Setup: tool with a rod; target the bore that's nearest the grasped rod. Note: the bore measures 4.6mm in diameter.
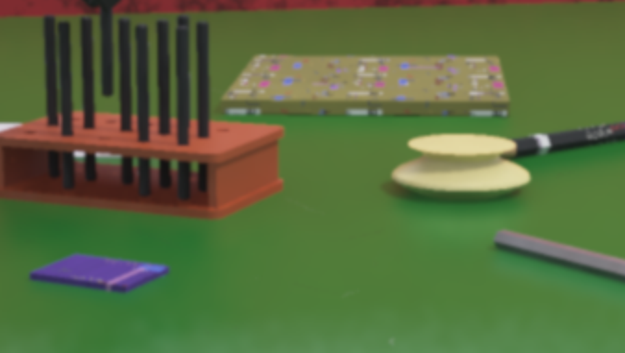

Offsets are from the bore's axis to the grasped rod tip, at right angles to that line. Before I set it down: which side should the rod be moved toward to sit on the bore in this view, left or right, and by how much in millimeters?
Left, 1 millimeter
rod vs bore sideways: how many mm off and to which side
1 mm, right
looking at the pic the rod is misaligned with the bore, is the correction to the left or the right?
to the left
